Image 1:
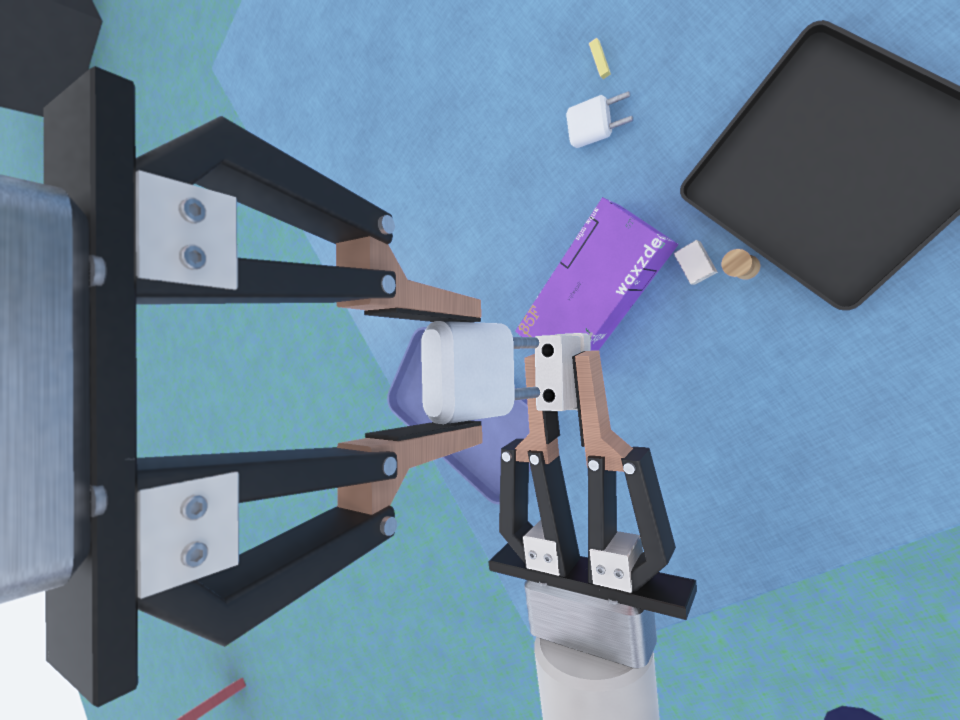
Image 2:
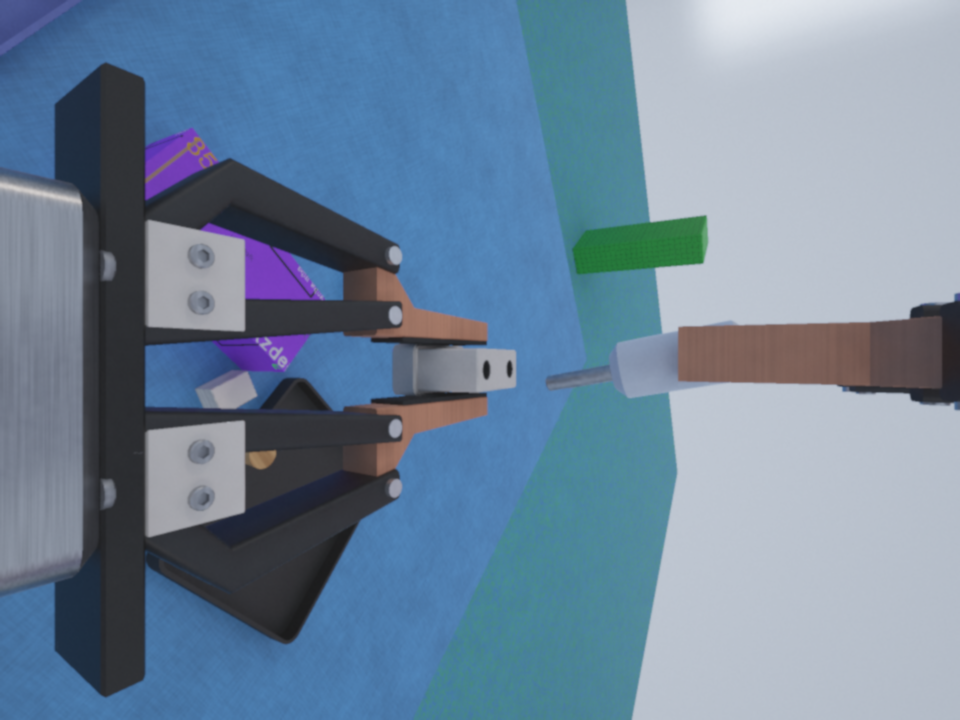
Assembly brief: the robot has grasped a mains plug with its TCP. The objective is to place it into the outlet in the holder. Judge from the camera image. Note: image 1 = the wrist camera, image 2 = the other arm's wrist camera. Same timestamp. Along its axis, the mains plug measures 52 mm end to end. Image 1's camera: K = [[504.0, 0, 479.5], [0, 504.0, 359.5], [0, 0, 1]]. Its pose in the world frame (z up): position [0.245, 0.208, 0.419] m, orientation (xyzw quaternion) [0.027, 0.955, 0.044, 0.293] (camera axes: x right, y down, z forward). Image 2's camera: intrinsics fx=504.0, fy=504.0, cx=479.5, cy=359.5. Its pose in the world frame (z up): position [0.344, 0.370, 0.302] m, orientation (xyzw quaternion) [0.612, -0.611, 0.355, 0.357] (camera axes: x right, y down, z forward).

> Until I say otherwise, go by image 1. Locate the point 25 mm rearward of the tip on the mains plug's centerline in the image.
(491, 369)

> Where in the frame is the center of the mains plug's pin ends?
(536, 367)

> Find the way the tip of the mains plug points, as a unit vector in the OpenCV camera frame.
[0.71, -0.02, 0.70]

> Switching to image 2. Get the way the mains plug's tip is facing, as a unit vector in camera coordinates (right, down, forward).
[-0.89, 0.19, 0.41]

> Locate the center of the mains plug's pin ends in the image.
(557, 382)

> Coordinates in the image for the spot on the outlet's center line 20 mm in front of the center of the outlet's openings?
(561, 370)

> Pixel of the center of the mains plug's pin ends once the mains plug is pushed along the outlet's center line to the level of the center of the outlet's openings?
(501, 381)

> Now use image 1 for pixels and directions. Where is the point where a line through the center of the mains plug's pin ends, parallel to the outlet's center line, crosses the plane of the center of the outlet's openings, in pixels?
(556, 366)

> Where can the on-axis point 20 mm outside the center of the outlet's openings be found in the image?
(524, 374)

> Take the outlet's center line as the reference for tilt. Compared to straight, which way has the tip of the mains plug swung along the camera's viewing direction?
Toward the camera

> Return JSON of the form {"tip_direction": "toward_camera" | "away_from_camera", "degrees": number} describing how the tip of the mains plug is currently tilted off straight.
{"tip_direction": "toward_camera", "degrees": 11}

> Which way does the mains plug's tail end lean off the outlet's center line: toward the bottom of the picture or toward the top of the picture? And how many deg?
0 degrees

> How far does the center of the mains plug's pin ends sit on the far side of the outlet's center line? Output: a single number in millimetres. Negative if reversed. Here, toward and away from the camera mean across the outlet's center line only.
-4

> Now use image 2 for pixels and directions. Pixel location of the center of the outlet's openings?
(498, 369)

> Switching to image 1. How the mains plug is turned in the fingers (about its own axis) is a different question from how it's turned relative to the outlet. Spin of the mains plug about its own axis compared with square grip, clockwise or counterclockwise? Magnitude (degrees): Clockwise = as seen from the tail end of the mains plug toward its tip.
0 degrees

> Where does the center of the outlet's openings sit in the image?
(548, 373)

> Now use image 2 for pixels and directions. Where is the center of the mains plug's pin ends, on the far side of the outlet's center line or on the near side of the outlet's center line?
far side

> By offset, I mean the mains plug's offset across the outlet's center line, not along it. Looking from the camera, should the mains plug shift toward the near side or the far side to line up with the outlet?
Near side

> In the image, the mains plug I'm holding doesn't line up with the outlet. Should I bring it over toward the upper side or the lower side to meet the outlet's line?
upper

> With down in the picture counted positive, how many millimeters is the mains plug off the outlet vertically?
4 mm
